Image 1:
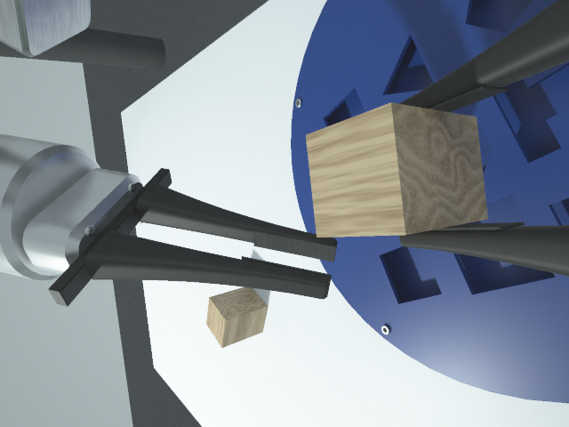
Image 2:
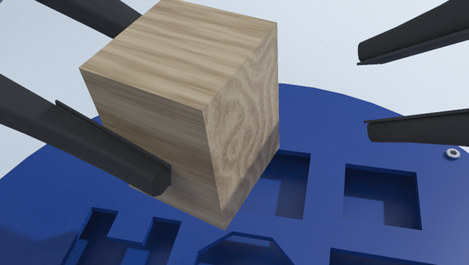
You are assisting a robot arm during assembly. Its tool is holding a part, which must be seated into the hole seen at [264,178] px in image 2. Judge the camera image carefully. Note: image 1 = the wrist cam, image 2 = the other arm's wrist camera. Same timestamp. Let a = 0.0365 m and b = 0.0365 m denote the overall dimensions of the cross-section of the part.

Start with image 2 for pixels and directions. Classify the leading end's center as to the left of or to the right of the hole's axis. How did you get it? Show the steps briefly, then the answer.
Leading end at (206, 166), hole at (264, 178)
Gap along the axis ≈ 43.9 mm
Pushed straight in, it lands at (215, 238)
Its miss has a component of 51.7 px to the left
Scale that way ≈ 2.34 px/mm
Offset = 51.7 / 2.34 = 22.1 mm
Answer: Left
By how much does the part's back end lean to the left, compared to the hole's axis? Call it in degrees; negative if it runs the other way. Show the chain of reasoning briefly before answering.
Leading end at (206, 166)
30 mm back along its center line: (192, 99)
If it were straight, that would be at (196, 96)
The difference has a component of 4.1 px to the left
At about 3.5 px/mm, that's 4.1 / 3.5 = 1.2 mm
Its back end leans asin(1.2 / 30) = 2° that way, so its leading end points to the right
Answer: 2
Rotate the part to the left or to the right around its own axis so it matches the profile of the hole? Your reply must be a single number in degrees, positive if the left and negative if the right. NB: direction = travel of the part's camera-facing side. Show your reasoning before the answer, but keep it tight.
Across its leading end, its midline runs from (162, 148) to (254, 185)
Matched to the hole, that would run from (154, 160) to (259, 172)
So it's rolled about 18° to the left
Answer: -18
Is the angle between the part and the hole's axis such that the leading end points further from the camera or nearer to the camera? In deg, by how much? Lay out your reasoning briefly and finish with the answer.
If it were straight, the part would be seen about 42° from end-on
It's seen about 40° from end-on
Its back end leans 42 - 40 = 2° nearer to the camera, so its leading end points further from the camera
Answer: Further, 2°
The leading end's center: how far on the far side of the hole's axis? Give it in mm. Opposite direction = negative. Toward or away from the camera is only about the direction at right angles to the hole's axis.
-29.9
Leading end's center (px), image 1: (434, 175)
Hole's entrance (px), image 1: (491, 247)
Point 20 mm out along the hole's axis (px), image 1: (470, 256)
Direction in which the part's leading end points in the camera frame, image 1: [0.80, -0.08, 0.60]
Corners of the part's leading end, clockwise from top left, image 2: (190, 115), (279, 147), (225, 230), (129, 186)
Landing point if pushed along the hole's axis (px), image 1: (486, 169)
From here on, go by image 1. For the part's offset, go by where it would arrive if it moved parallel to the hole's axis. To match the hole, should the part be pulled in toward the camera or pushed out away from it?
Pushed out
